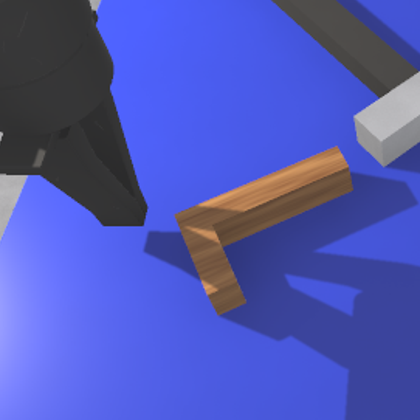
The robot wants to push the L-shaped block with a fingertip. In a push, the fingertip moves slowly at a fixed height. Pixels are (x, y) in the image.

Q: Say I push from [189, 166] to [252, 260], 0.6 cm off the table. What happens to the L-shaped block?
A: It slides, and turns counterclockwise by about 40° (seen from above).
